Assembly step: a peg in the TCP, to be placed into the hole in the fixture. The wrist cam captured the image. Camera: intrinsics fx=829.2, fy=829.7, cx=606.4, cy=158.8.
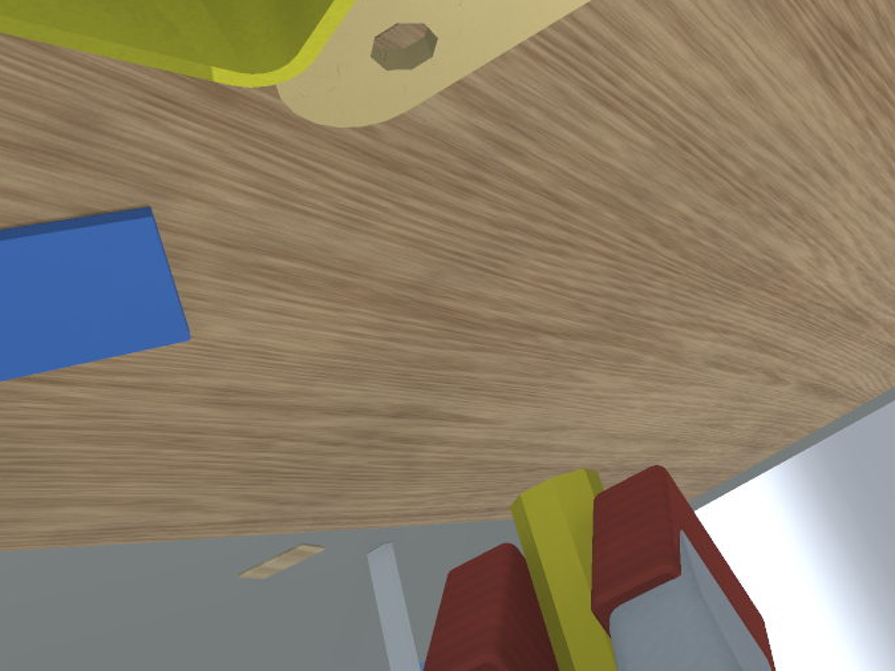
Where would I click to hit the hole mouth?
[404, 47]
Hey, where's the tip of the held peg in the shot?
[554, 489]
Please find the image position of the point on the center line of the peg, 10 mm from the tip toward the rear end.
[583, 576]
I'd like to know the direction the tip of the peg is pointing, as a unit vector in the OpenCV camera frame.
[-0.36, -0.76, 0.53]
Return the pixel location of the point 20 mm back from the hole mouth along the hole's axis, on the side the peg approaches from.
[434, 136]
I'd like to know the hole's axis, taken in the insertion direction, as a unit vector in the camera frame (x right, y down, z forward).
[-0.36, -0.77, 0.53]
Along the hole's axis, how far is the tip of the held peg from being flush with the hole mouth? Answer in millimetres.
75.9 mm
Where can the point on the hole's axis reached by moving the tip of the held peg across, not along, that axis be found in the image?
[554, 489]
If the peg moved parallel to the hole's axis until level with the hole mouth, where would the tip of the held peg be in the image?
[404, 47]
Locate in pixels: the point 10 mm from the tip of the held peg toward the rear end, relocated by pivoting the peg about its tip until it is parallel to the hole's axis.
[583, 576]
